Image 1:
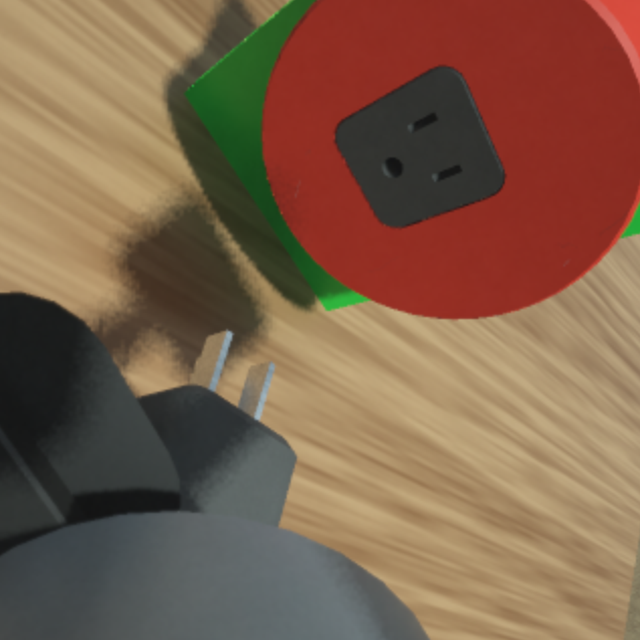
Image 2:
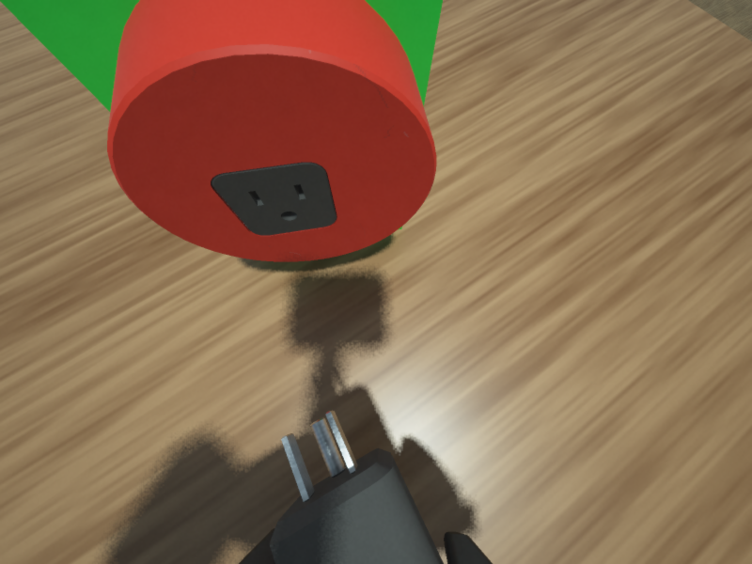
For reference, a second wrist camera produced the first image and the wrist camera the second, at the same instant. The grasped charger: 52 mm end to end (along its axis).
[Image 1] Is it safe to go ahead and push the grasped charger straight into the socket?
Not yet. Swing the grasped charger's tail end 18 degrees to the left and 4 degrees toward the viewer, pivoting on its tip. Shift the grasped charger 7.4 mm to the right and 12.6 mm toward the viewer. Then slide it straight in.

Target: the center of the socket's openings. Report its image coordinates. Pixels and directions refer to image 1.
(414, 158)

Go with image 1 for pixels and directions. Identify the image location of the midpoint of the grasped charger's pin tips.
(225, 354)

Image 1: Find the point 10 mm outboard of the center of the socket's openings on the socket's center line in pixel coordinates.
(395, 183)

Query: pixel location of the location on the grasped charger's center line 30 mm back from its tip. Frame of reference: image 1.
(184, 484)

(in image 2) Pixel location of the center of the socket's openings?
(283, 205)

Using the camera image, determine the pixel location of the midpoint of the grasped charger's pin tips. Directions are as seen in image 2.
(312, 421)

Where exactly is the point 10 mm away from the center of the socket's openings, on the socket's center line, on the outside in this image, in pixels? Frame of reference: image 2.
(286, 234)

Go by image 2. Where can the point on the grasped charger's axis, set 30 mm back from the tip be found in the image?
(358, 535)

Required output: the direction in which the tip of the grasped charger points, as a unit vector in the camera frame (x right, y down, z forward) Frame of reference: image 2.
[-0.47, -0.82, 0.34]

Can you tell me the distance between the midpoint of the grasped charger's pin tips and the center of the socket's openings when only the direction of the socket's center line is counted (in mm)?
64.1 mm

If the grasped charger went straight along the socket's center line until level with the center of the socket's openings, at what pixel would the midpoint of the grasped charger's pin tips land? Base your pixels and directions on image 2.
(293, 229)

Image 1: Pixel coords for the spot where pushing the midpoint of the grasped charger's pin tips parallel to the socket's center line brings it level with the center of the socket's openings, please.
(360, 178)
